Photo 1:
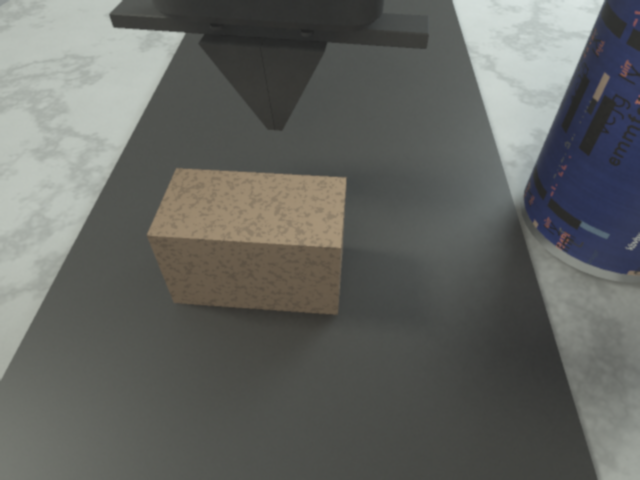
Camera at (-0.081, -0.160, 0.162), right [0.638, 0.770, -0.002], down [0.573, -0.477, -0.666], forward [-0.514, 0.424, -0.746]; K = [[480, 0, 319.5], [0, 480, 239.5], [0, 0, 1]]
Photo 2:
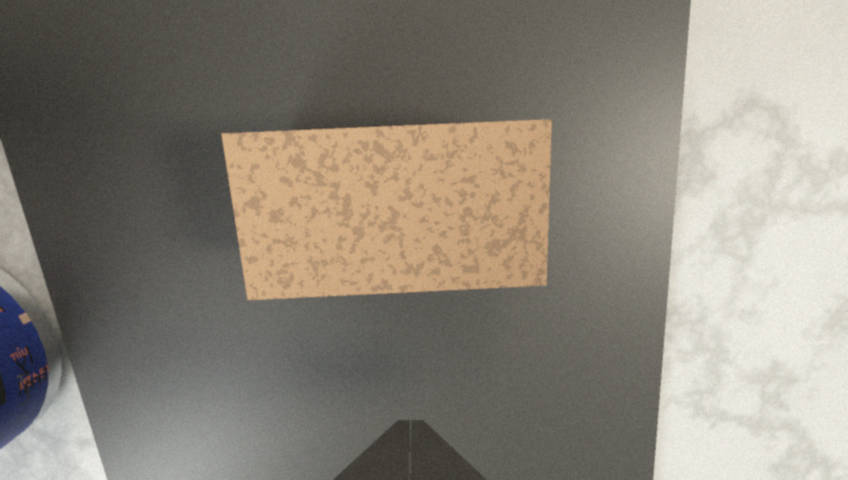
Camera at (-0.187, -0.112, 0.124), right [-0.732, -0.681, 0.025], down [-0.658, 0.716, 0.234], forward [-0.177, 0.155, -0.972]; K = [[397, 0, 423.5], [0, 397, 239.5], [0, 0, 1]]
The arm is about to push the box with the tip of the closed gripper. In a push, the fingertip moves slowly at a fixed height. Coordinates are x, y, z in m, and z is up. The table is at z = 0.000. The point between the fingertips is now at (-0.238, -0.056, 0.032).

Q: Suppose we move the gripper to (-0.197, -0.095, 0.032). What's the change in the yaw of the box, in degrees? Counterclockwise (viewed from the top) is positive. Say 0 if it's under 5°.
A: 0
